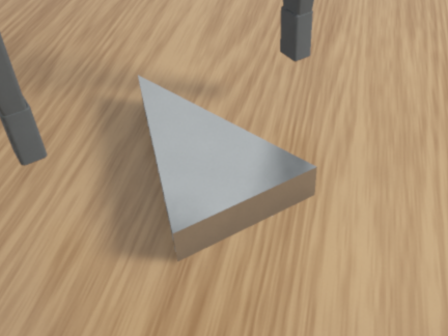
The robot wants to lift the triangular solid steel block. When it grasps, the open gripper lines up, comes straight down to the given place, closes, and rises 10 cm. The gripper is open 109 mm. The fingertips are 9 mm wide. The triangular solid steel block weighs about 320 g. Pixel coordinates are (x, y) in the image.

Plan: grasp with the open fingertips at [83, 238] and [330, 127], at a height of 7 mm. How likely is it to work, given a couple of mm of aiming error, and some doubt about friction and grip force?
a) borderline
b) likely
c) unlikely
b
